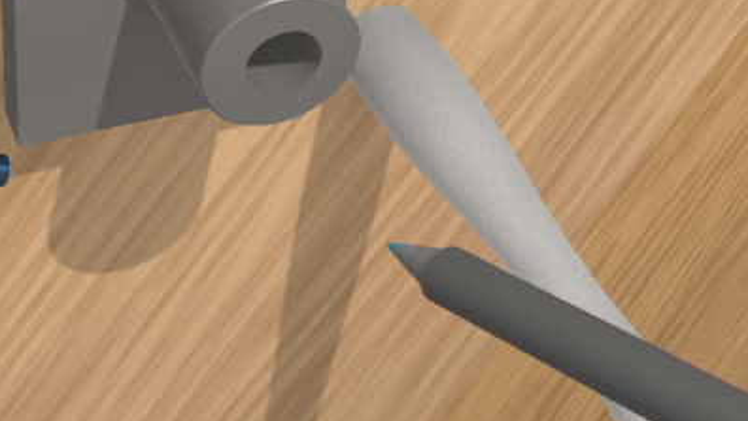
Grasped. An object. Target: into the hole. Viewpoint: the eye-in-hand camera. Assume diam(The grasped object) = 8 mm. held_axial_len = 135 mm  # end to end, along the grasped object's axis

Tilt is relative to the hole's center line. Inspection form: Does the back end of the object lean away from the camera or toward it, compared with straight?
The back end leans 9° toward the camera.

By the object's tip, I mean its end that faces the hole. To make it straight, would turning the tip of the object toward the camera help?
Yes

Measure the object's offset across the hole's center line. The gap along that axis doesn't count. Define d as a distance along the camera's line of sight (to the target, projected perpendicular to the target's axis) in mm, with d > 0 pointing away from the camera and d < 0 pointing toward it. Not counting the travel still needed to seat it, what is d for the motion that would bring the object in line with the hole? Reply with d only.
-2.8

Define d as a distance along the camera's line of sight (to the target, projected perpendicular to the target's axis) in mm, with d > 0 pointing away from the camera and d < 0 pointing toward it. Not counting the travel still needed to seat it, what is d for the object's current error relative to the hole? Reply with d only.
2.8

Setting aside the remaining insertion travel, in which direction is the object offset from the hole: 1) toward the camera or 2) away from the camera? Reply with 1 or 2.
2

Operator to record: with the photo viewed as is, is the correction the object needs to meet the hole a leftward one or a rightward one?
Rightward

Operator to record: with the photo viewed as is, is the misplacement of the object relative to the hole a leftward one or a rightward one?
Leftward

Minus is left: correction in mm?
1.4 mm

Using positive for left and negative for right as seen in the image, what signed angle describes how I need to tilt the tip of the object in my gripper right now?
-20°

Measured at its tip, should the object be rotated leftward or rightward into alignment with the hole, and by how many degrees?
Rightward, 20°

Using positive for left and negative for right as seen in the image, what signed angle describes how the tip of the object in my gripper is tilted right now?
20°
